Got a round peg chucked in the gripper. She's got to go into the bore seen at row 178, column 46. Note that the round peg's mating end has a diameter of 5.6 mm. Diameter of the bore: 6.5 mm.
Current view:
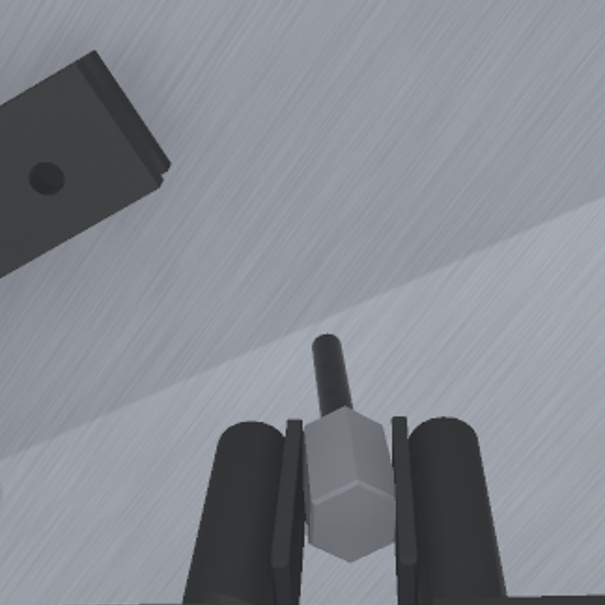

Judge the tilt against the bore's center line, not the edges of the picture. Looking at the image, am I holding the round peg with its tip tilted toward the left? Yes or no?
Yes
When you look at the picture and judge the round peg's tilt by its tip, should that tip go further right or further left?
The tip should go further right.
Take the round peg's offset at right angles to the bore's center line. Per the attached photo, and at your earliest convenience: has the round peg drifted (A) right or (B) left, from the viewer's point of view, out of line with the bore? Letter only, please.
A
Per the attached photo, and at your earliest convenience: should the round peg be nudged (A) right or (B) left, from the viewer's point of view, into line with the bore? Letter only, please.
B
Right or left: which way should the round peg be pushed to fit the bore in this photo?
It should be pushed to the left.
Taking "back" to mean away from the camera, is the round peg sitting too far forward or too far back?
too far back
